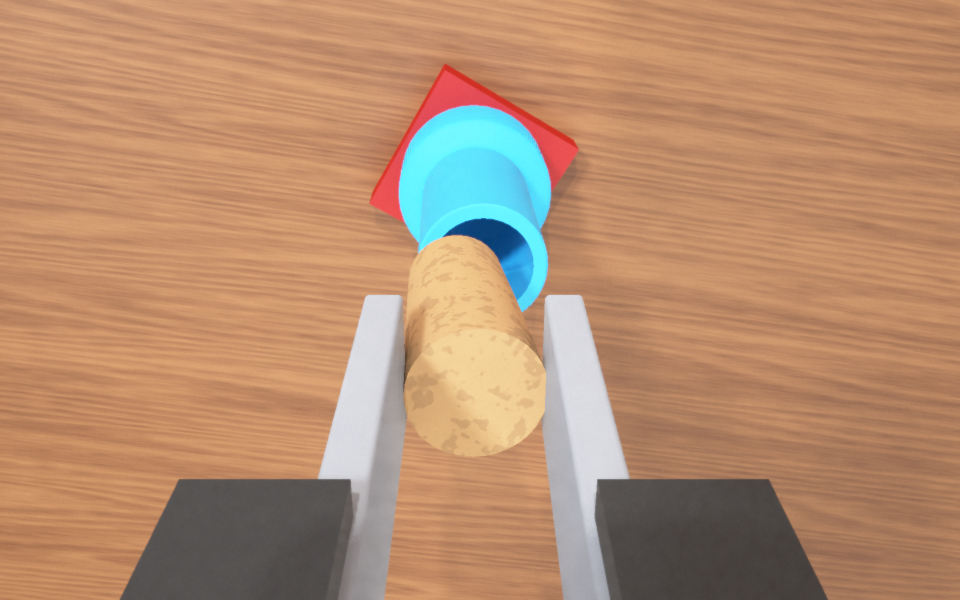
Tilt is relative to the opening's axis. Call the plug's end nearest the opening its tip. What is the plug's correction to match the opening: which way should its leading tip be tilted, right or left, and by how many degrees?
Right, 3 degrees

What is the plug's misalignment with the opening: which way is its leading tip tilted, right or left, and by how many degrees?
Left, 3 degrees

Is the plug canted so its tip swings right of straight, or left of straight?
Left

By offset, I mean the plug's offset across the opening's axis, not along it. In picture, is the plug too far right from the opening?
No
